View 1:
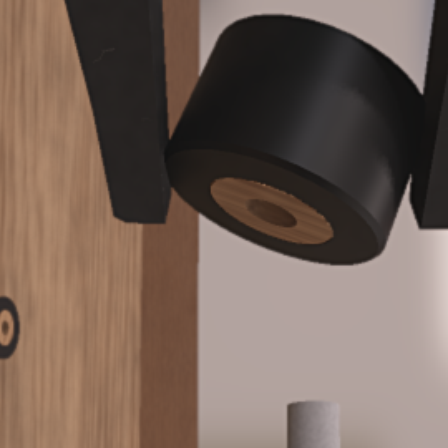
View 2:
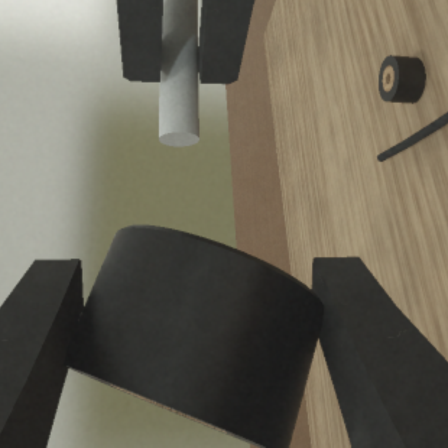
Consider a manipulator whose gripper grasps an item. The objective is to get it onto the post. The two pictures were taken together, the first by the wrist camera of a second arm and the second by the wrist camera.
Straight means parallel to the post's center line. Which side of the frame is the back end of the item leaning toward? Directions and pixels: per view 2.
Left
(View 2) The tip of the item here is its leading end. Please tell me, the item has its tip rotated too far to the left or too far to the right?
Too far to the right.
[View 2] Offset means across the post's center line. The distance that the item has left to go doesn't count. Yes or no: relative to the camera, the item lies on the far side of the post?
No
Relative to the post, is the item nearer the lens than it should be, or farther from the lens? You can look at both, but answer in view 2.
Nearer
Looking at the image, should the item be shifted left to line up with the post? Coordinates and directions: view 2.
Yes
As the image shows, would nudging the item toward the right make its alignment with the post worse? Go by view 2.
Yes
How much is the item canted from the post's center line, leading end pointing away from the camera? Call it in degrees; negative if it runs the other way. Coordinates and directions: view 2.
3
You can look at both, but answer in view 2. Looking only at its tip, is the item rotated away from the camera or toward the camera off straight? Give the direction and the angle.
Away from the camera, 3°
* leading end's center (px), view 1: [270, 213]
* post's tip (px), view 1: [312, 405]
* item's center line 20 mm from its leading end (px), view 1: [318, 98]
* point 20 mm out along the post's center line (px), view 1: [311, 275]
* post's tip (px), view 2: [179, 139]
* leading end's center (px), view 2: [218, 270]
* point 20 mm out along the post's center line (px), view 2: [178, 247]
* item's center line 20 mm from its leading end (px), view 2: [172, 404]
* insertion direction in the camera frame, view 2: [-0.01, -0.91, 0.41]
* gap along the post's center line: 25.7 mm
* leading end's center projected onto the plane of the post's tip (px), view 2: [215, 117]
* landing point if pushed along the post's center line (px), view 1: [269, 392]
